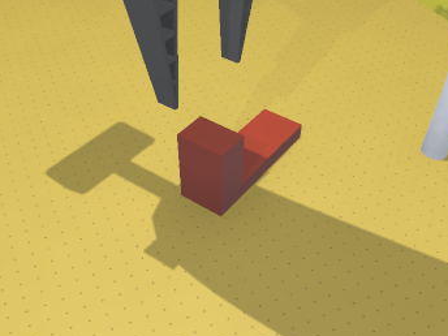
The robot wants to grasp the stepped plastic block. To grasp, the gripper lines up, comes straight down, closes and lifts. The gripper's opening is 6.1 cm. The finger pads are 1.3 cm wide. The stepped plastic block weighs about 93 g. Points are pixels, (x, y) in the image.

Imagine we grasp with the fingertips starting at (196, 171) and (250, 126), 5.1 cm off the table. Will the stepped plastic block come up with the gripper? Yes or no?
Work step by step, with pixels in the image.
Way in: clear.
The fingers overlap it by 0.8 cm from their tips.
Width at the pads: 2.6 cm
Once gripped, the pads press on it head-on.
Weight: about 93 g
Center of mass: (230, 159), 2.8 cm horizontally from the middle of where it's gripped
The pads can hold that.
Answer: Yes
